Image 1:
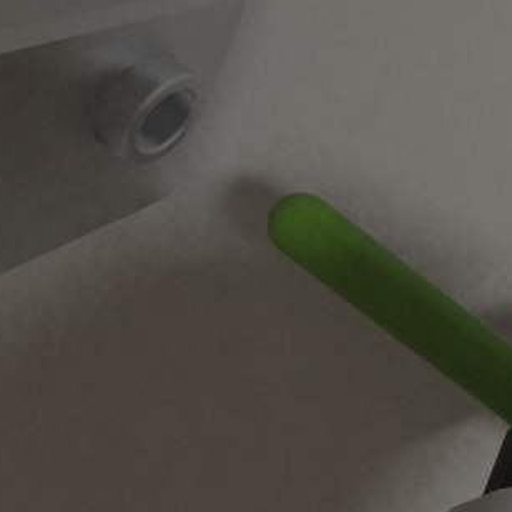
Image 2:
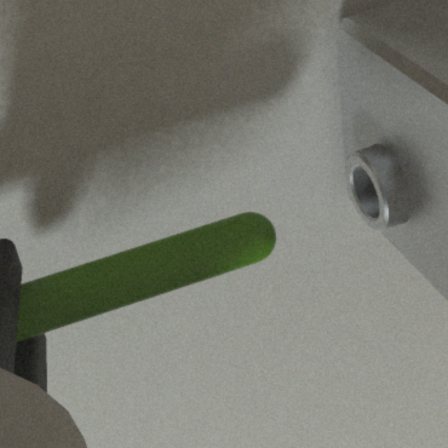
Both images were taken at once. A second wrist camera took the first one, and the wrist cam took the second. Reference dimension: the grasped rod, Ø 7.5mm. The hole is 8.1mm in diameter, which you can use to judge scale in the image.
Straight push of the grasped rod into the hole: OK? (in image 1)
Not yet. Shift the grasped rod 0.6 mm away from the camera. Then slide it straight in.
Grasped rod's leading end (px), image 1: (276, 205)
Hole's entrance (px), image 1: (167, 121)
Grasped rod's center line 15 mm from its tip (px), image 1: (386, 289)
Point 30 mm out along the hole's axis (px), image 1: (394, 285)
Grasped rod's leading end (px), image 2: (273, 230)
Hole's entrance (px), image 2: (364, 192)
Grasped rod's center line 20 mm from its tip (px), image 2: (141, 273)
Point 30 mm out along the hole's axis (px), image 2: (172, 263)
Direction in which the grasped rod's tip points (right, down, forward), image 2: [0.95, -0.30, 0.12]
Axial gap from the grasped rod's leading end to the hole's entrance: 14.7 mm
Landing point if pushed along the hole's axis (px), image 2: (367, 195)
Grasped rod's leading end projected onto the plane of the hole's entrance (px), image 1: (162, 123)
